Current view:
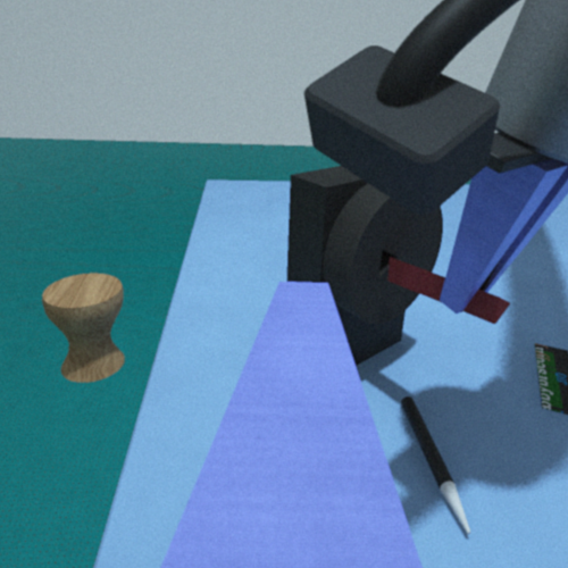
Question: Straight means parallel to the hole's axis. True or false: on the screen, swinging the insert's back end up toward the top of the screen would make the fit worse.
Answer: True

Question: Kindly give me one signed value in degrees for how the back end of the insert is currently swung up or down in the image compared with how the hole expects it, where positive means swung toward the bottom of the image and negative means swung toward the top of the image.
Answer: -3°

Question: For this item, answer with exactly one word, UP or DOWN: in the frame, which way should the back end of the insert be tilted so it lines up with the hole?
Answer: DOWN

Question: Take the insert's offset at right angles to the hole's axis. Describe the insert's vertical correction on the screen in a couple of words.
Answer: Move it up

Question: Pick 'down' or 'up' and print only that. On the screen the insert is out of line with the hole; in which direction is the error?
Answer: down

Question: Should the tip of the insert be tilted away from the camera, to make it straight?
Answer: No
